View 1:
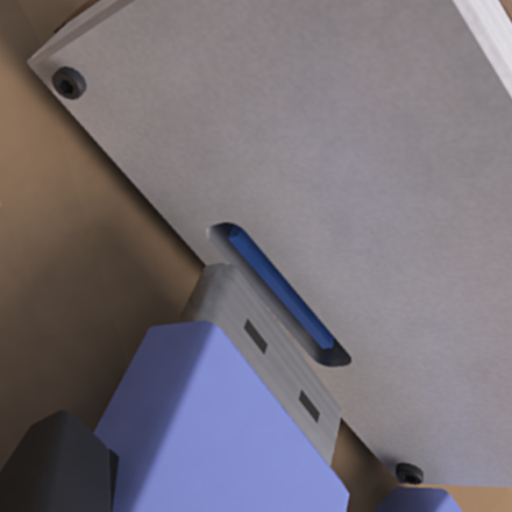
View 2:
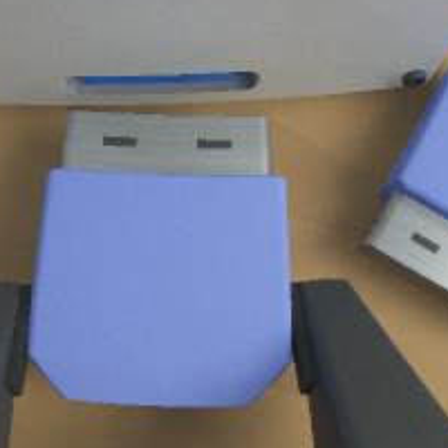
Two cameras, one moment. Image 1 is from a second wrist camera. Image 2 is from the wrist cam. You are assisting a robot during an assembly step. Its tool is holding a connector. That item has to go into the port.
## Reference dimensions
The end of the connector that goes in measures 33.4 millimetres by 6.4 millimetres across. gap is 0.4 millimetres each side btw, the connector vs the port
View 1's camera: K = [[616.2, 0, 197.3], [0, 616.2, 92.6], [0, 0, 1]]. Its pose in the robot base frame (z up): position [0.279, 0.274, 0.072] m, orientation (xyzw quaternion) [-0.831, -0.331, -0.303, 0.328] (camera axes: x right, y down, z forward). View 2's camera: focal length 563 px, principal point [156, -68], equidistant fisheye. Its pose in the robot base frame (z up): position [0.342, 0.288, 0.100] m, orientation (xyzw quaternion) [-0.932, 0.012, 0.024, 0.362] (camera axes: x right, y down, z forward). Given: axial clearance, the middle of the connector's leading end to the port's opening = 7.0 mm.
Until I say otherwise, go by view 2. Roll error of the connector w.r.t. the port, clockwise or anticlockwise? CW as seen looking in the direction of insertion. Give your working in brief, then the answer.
Across its leading end, its midline runs from [67, 116] to [268, 122]
Matched to the port, that would run from [68, 118] to [269, 120]
So it's rolled about 3° clockwise
So: clockwise
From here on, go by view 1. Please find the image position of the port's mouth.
[280, 299]
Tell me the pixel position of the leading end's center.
[274, 342]
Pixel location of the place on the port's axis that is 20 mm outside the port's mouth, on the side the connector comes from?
[243, 421]
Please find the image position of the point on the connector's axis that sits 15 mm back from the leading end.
[242, 438]
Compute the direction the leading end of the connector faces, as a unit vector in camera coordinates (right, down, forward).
[0.38, -0.53, 0.76]
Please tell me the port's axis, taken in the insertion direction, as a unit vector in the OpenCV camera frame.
[0.35, -0.57, 0.75]
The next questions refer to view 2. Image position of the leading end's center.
[167, 121]
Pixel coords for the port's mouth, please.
[160, 84]
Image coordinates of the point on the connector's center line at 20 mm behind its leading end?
[163, 238]
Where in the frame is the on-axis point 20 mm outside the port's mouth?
[161, 196]
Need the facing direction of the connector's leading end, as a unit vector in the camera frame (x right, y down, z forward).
[0.04, -0.74, 0.67]
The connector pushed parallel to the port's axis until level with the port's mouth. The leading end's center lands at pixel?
[167, 84]
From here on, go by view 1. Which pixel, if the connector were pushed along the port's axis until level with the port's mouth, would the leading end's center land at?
[286, 304]
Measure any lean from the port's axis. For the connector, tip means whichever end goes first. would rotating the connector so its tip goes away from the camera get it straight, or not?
no
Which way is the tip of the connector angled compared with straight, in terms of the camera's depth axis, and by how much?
Away from the camera, 2°
